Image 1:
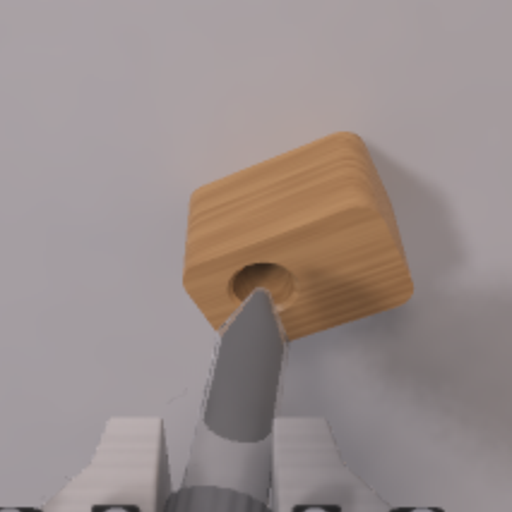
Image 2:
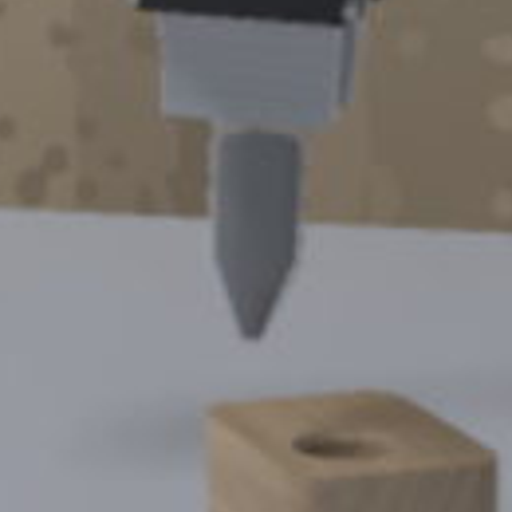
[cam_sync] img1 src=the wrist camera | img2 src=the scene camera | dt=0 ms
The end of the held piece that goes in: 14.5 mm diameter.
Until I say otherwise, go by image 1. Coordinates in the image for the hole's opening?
x=263, y=289
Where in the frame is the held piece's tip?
x=262, y=292
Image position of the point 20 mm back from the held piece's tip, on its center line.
x=247, y=370
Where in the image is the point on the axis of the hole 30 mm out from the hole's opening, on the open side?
x=267, y=389
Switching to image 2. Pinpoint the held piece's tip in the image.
x=250, y=340
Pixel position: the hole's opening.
x=347, y=444
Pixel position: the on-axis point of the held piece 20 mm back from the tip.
x=256, y=217
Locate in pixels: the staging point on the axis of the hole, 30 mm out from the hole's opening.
x=347, y=252
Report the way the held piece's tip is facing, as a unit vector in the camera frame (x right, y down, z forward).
[-0.01, 0.92, 0.38]
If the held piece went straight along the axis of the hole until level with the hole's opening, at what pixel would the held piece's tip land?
x=251, y=443
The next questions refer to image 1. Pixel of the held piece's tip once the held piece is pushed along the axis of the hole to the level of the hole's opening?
x=260, y=242
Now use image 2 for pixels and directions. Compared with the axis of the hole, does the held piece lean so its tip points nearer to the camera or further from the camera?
Further
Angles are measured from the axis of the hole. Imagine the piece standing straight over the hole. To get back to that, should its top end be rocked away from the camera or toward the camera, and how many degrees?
Away from the camera, 10 degrees.
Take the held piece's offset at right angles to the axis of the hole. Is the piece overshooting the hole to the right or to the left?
left
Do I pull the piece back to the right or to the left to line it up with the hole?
right
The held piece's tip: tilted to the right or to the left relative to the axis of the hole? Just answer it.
Left
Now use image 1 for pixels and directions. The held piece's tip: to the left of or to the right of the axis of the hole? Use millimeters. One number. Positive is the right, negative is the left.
-0.4
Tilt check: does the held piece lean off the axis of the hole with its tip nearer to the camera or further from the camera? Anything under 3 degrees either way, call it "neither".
Nearer
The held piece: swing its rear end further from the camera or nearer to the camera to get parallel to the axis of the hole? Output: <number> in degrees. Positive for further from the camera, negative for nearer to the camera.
-4
